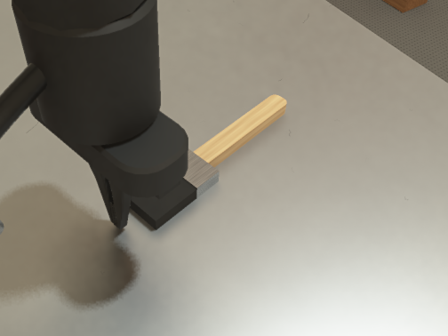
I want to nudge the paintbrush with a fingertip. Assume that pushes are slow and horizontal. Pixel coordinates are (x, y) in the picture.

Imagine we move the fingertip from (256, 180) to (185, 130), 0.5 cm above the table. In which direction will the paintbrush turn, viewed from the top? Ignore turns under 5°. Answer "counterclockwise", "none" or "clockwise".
counterclockwise
